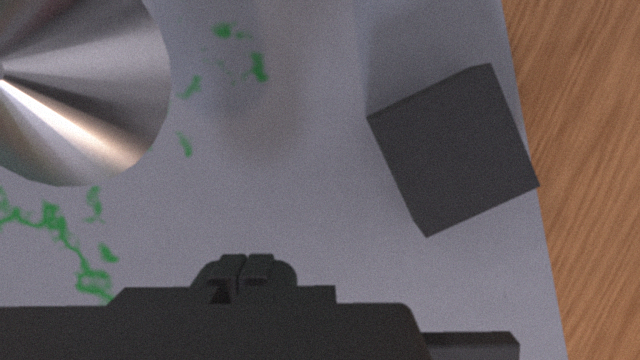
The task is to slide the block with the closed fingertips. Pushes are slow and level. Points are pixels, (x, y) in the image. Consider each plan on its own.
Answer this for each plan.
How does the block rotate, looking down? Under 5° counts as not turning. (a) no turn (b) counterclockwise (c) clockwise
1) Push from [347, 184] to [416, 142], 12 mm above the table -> c
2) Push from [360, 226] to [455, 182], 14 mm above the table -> b
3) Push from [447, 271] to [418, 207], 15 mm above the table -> c
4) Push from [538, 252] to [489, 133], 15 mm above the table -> b
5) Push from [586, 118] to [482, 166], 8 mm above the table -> c
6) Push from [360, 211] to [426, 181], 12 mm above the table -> b
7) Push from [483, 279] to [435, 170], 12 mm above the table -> c
